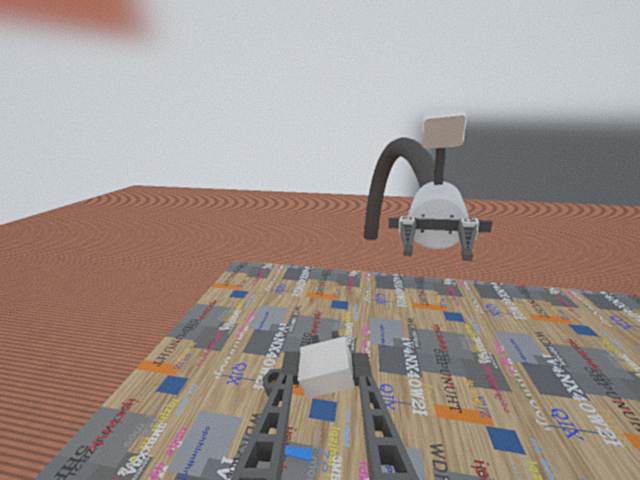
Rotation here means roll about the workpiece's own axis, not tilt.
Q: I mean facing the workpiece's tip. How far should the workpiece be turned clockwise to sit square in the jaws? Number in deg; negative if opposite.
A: -17
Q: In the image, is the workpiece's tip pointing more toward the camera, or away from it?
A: away
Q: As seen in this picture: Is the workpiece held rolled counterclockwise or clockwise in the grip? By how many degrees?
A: counterclockwise, 17°
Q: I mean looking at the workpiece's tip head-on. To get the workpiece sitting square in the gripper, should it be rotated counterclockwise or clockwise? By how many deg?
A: counterclockwise, 17°
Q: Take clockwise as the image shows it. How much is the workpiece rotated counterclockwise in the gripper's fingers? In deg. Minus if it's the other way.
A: 17
